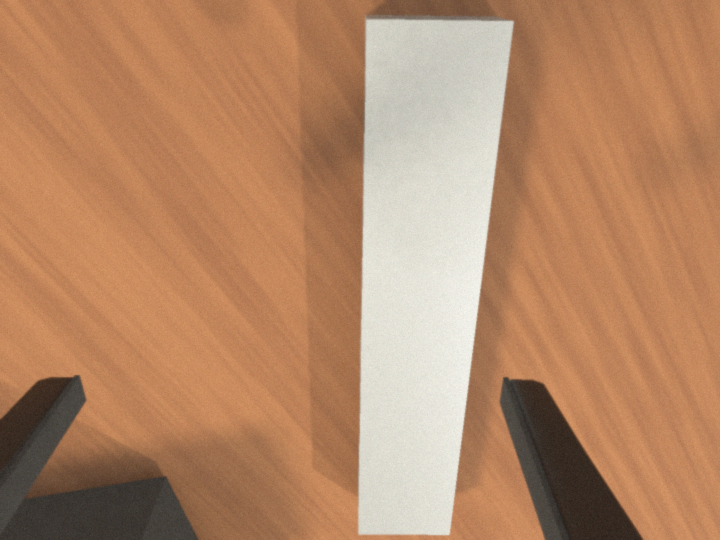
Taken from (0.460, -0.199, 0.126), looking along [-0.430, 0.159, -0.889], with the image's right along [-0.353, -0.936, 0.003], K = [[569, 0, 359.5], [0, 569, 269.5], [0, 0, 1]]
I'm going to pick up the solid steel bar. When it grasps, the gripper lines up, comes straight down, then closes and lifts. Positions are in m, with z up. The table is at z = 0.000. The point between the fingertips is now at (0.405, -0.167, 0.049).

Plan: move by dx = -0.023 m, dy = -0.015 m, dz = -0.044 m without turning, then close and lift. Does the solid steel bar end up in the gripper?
Yes
